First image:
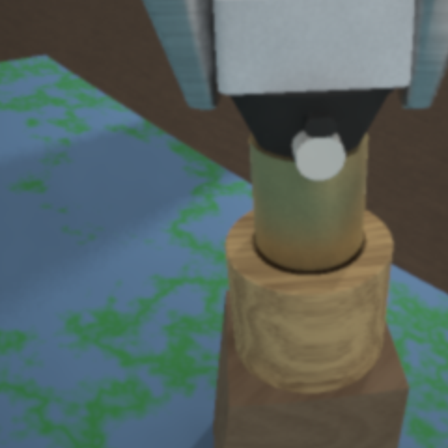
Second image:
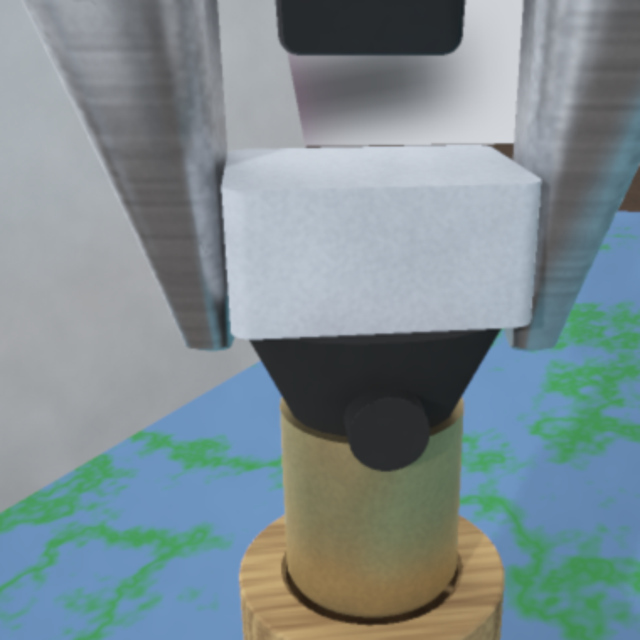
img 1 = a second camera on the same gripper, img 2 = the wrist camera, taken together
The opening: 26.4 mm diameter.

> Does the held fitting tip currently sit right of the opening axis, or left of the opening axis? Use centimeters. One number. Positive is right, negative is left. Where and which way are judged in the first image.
0.00
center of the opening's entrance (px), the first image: (308, 239)
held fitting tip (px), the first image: (308, 238)
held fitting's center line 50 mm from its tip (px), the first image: (308, 35)
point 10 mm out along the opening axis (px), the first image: (308, 204)
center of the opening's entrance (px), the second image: (371, 563)
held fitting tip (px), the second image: (371, 563)
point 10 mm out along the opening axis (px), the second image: (371, 507)
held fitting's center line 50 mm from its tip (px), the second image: (372, 247)
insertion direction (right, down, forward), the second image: [0.00, 0.93, 0.37]
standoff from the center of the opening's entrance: 0.01 cm
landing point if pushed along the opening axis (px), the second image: (371, 563)
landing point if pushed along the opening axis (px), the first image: (308, 239)
